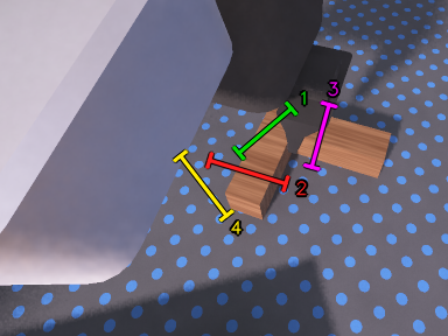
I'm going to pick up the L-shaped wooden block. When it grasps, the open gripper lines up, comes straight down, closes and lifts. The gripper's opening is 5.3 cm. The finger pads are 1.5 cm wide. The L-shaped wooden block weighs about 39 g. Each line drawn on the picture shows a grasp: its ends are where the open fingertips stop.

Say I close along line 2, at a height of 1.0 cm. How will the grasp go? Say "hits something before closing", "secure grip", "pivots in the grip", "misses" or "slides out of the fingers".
secure grip
